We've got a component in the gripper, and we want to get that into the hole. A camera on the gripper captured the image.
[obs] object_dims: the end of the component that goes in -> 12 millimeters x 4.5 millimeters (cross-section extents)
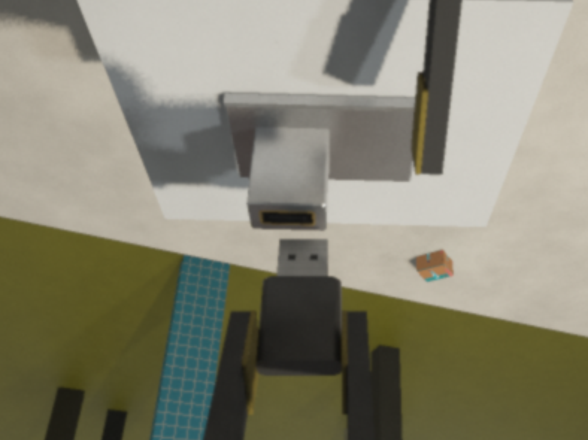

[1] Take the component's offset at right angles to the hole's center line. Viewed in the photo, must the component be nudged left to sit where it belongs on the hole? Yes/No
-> Yes
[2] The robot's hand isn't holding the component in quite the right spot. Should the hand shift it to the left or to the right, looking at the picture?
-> It should shift it to the left.
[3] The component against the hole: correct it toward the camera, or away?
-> toward the camera
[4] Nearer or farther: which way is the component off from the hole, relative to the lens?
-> Farther
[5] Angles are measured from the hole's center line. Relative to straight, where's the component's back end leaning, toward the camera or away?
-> It's leaning toward the camera.
